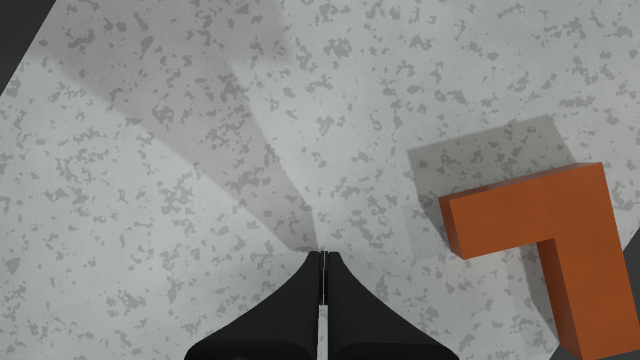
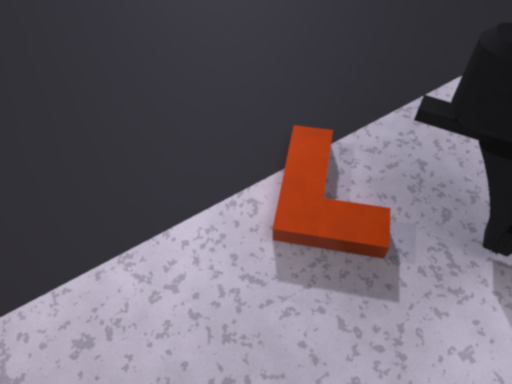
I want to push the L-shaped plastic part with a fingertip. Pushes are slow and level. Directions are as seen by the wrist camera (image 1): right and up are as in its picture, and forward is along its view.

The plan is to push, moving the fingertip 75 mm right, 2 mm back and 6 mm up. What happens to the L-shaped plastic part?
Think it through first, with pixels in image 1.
The push goes from (324, 266) to (513, 252).
In image 1, it goes mostly right.
The center of mass is at (551, 245). Projected to the push's height, it's at (555, 246).
The push's line passes through the center of mass.
Pushing right, through the center of mass, slides it with almost no turn.
Answer: It slides along with almost no turn.
